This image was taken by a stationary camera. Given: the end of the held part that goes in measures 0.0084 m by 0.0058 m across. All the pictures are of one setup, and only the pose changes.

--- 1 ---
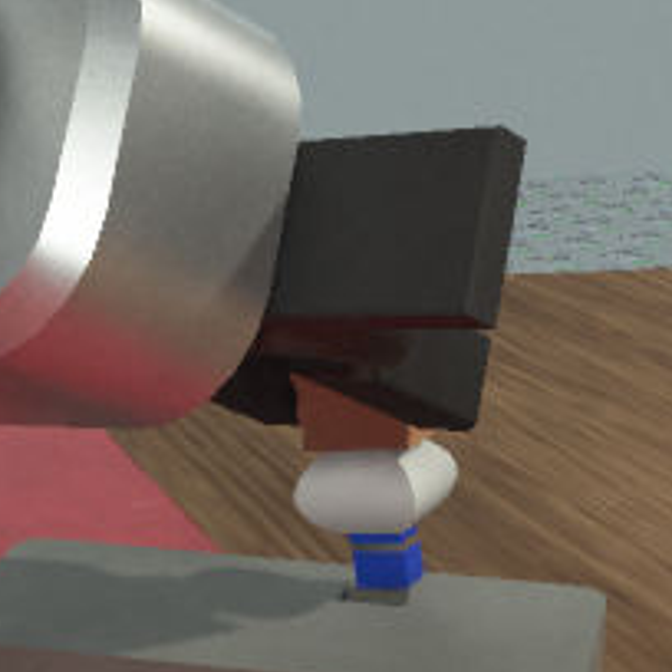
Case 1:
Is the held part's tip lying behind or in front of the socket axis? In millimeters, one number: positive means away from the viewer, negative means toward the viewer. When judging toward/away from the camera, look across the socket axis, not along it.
3.9

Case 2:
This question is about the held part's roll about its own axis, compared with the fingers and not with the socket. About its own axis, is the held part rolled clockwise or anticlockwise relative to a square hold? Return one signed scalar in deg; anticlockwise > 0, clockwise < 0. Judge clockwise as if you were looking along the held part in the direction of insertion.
12

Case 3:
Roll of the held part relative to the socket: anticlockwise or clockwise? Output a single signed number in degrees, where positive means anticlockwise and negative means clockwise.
-15
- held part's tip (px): (391, 582)
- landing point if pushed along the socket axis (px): (390, 588)
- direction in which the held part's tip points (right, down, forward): [0.17, 0.98, 0.14]

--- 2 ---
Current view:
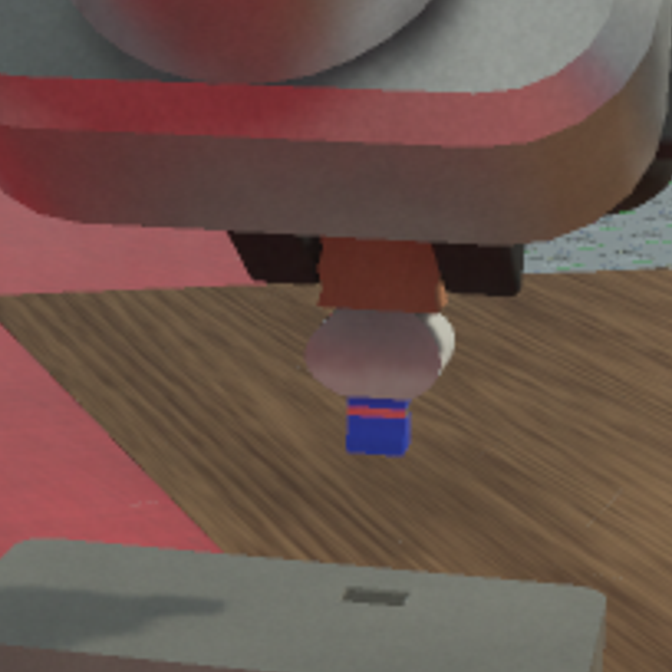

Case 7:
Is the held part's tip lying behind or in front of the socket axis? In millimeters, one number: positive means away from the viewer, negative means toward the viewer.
0.0

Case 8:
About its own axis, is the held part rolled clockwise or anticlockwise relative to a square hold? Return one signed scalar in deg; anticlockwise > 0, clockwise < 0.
0

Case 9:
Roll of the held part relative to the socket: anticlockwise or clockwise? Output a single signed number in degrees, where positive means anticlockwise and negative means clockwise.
0
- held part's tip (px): (378, 449)
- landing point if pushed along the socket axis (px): (373, 596)
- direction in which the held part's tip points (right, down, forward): [-0.01, 0.98, 0.19]

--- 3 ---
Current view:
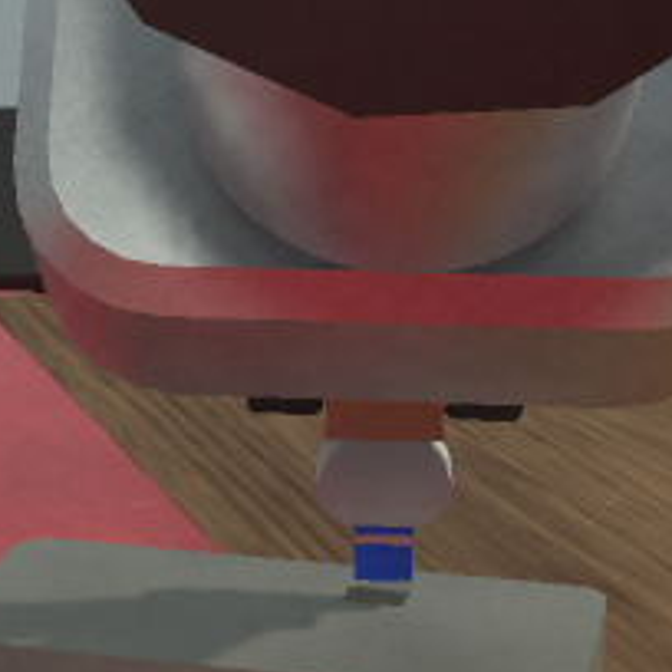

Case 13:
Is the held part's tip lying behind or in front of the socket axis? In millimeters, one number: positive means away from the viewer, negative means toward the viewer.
-1.9

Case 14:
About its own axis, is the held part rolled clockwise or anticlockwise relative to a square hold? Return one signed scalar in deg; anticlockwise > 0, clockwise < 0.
0

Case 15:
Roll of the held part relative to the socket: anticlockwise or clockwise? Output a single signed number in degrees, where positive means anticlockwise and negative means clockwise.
10
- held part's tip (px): (382, 574)
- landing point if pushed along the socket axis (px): (382, 600)
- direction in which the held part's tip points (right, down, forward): [0.01, 0.98, 0.21]

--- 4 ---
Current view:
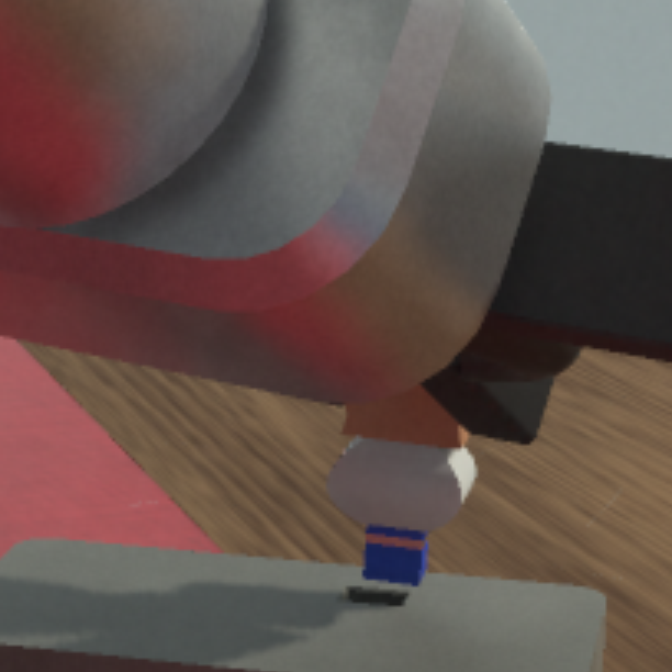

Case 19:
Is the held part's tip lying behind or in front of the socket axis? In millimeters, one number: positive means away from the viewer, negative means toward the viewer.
-0.4

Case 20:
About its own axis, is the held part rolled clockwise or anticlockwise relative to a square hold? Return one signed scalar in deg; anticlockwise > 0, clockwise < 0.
18

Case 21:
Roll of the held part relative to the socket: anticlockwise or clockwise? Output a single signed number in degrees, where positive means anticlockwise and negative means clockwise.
0
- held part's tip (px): (394, 577)
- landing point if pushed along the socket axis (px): (393, 597)
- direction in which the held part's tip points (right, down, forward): [-0.05, 0.98, 0.19]

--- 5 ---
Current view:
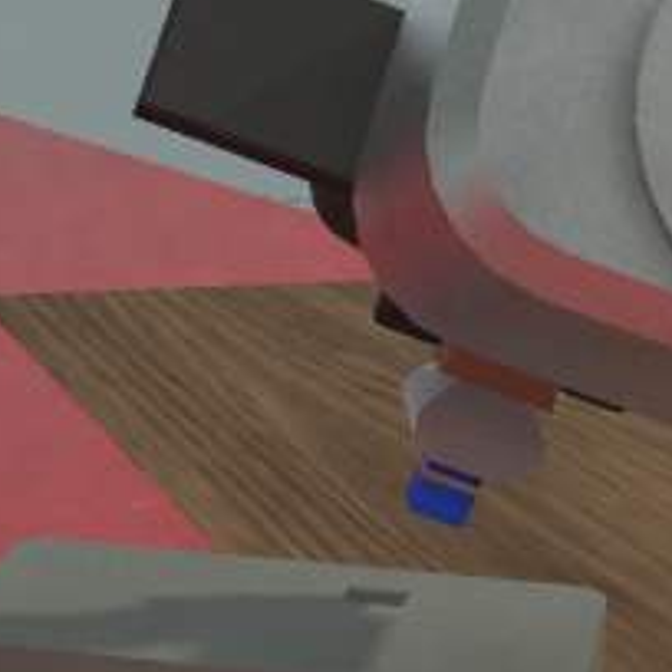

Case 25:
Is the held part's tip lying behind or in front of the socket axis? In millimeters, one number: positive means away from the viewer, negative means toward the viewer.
-0.1

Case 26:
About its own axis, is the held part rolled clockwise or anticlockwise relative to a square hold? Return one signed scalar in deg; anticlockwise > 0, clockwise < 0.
0

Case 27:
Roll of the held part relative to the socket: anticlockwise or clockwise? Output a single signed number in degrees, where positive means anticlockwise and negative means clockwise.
15
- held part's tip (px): (432, 512)
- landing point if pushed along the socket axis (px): (429, 599)
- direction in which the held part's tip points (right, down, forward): [-0.35, 0.89, 0.28]

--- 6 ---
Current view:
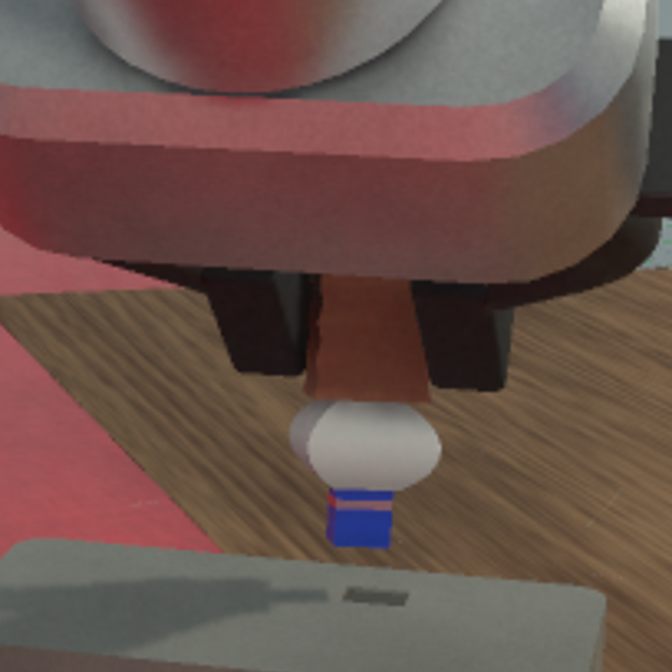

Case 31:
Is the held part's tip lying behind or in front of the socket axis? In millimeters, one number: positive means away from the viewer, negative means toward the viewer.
0.9

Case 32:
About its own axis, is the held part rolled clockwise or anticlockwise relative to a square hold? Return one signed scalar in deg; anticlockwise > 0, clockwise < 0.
21

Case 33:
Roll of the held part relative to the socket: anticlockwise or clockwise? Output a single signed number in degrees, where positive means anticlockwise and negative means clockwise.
21
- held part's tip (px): (357, 544)
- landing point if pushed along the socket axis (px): (356, 593)
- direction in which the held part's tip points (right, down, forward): [-0.05, 1.00, 0.06]

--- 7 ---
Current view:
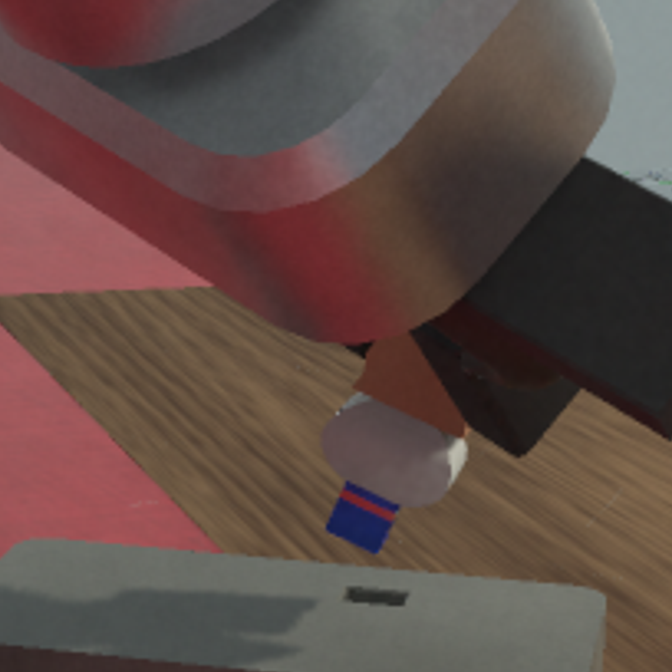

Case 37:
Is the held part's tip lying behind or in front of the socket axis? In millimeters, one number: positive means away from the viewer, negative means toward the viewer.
-1.8

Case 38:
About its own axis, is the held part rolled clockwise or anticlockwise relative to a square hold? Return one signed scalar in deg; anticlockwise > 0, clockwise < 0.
28

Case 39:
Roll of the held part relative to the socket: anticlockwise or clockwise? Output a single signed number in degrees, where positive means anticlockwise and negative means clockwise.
-2
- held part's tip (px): (354, 537)
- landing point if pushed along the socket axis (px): (352, 599)
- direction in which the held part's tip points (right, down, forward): [-0.36, 0.90, 0.26]

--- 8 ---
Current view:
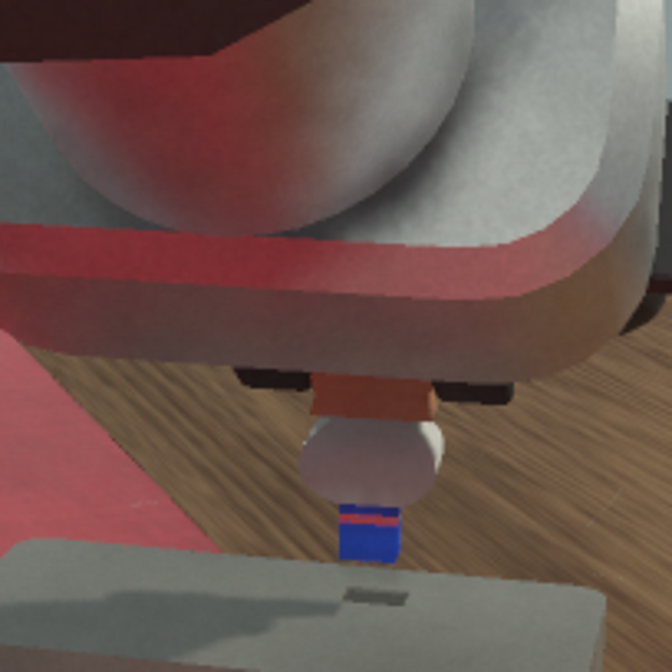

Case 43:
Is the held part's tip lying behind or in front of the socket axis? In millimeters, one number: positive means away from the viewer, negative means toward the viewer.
-3.8

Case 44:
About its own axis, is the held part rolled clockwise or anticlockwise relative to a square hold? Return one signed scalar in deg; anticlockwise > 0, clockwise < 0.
4

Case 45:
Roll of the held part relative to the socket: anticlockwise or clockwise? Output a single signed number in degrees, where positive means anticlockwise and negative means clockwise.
4
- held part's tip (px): (369, 555)
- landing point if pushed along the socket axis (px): (367, 604)
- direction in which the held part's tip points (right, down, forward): [-0.01, 0.98, 0.19]
